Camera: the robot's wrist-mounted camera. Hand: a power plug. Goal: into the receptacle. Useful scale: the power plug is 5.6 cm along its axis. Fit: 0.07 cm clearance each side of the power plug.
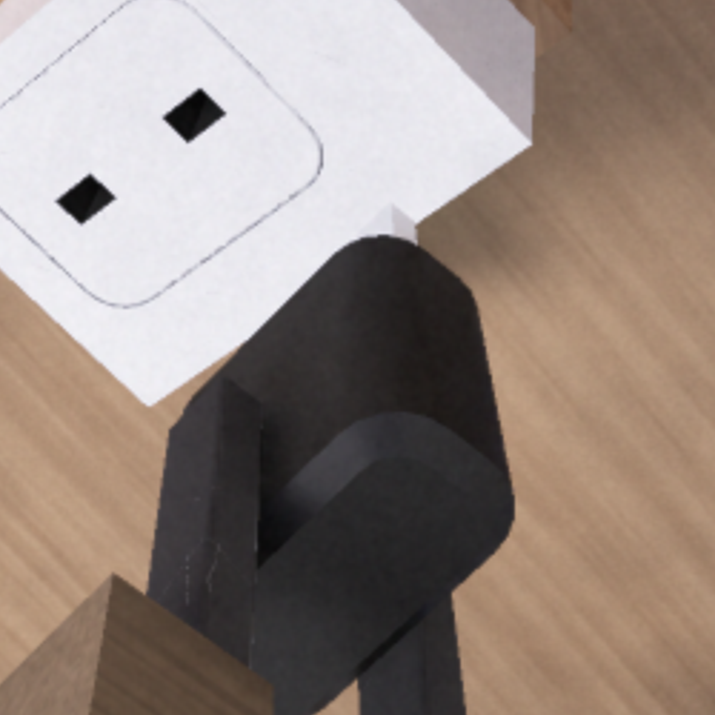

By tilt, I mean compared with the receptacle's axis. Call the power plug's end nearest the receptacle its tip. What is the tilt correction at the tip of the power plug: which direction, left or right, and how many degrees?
Right, 6°
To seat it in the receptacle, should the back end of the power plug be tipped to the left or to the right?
left
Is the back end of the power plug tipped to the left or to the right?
right
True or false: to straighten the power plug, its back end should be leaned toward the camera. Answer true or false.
false
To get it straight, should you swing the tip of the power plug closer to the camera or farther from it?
closer
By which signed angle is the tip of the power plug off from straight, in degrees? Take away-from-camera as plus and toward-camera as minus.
+8°
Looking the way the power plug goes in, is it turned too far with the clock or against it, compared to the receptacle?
Against it
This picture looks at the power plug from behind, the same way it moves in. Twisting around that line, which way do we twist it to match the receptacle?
Clockwise.
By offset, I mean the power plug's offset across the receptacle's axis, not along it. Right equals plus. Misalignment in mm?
28.8 mm
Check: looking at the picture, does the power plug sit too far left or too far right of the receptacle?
Too far right
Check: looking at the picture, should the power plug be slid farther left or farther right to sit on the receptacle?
Farther left
